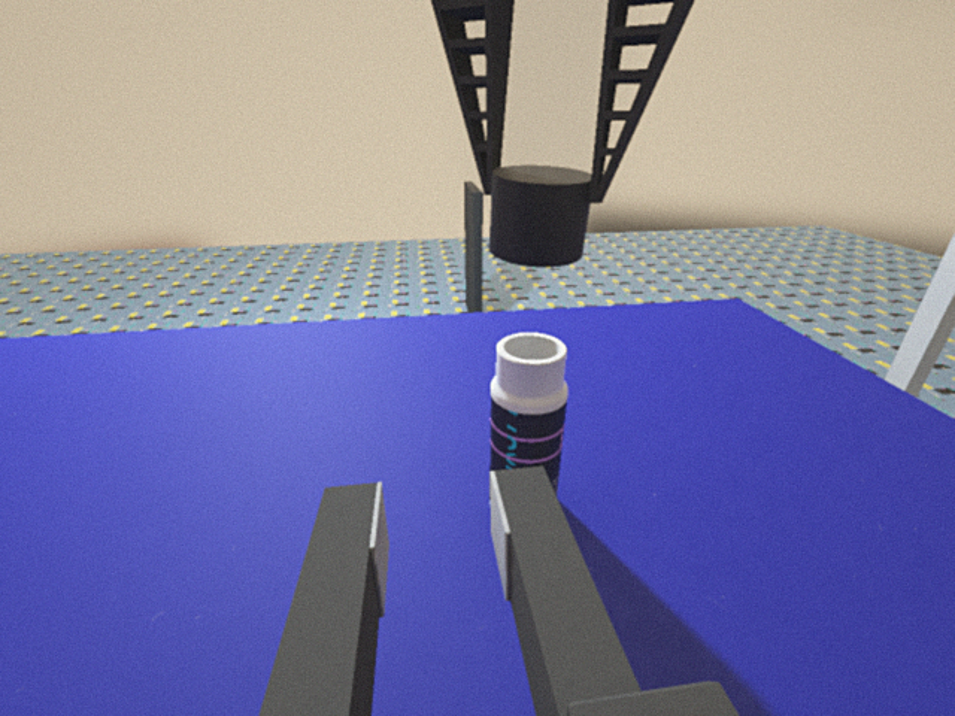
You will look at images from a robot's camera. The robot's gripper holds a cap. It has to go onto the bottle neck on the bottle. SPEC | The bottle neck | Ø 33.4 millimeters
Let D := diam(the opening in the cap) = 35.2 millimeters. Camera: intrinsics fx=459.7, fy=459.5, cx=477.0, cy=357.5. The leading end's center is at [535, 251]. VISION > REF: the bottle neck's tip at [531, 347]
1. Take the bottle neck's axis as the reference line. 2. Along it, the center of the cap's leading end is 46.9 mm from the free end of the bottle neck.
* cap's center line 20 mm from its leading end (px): [540, 203]
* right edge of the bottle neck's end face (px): [565, 348]
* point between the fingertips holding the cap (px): [541, 198]
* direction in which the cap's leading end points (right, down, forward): [-0.03, 0.85, 0.52]
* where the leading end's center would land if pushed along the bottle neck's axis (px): [529, 348]
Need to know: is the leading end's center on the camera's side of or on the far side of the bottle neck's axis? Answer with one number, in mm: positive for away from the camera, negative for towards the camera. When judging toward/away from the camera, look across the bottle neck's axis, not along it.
-1.9
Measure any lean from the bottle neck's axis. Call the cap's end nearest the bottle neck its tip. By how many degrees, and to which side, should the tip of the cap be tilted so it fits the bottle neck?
2° to the right
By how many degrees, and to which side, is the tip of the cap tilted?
2° to the left
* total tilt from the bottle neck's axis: 4 degrees
